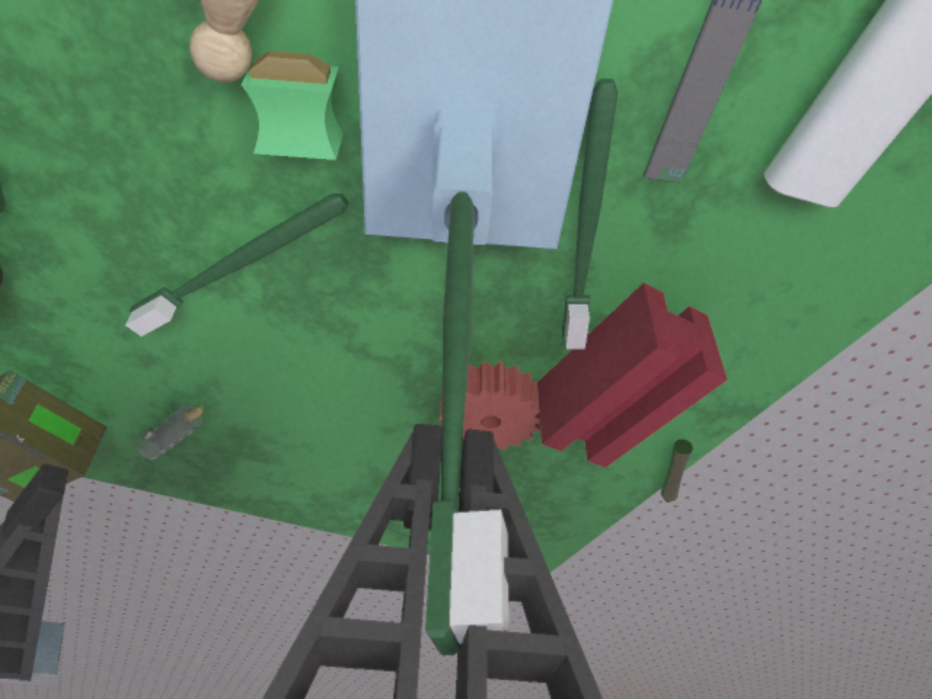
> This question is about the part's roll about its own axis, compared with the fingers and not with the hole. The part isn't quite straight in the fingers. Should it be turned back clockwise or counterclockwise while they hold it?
It should be turned back clockwise, 18.2 degrees.
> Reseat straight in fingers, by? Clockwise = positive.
+18.2°
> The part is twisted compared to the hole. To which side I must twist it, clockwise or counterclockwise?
Clockwise
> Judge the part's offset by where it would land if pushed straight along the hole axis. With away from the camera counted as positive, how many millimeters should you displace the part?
8 mm
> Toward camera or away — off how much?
8 mm toward the camera.
